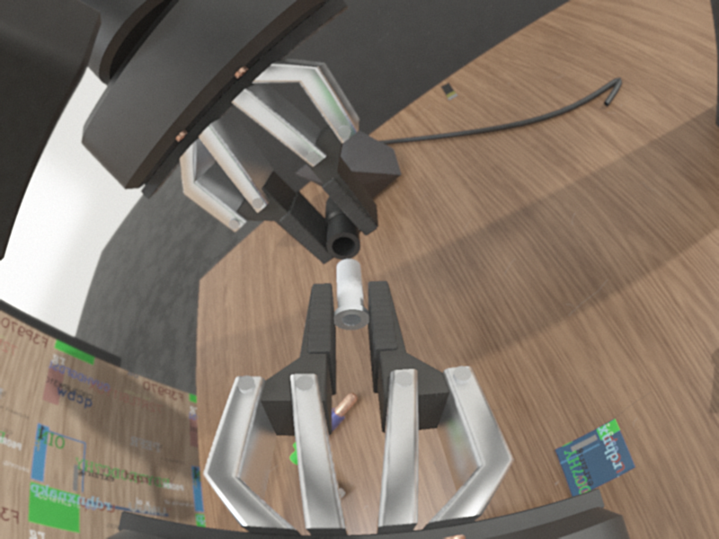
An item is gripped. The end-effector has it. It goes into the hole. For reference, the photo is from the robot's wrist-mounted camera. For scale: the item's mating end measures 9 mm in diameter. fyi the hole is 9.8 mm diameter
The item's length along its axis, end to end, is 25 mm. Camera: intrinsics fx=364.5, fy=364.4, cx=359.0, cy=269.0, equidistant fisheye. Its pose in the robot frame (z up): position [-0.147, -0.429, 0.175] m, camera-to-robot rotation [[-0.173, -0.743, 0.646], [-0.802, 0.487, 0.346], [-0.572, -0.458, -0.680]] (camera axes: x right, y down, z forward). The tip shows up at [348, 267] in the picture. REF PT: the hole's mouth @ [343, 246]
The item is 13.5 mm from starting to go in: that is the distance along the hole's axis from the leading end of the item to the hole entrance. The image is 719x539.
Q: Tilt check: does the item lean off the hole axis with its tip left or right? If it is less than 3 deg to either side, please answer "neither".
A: neither
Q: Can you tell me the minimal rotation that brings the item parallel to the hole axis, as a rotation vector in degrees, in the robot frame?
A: [1, 6, 4]
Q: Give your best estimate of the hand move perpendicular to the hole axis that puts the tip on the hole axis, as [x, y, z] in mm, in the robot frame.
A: [0.2, 1.3, 1.1]
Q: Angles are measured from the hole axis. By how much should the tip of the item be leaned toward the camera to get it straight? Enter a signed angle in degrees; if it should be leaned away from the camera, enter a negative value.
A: -7°
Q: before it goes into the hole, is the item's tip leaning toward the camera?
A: yes
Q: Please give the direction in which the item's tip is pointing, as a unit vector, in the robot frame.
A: [0.99, -0.06, -0.11]
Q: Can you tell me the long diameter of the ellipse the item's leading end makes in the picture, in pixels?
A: 24 px
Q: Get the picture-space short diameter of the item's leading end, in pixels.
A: 16 px
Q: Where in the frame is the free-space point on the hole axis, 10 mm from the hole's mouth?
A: [344, 261]
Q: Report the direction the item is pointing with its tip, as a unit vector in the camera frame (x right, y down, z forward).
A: [-0.06, -0.72, 0.69]
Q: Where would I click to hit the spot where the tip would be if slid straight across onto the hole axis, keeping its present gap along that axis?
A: [344, 267]
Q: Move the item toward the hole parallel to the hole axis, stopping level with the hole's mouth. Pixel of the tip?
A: [347, 246]
